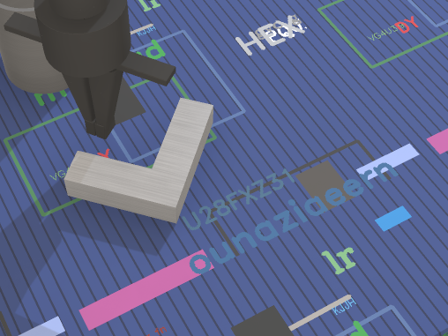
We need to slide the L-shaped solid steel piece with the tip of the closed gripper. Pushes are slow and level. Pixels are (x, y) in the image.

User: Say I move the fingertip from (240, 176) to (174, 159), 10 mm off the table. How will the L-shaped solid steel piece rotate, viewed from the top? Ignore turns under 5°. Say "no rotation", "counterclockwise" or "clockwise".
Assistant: counterclockwise
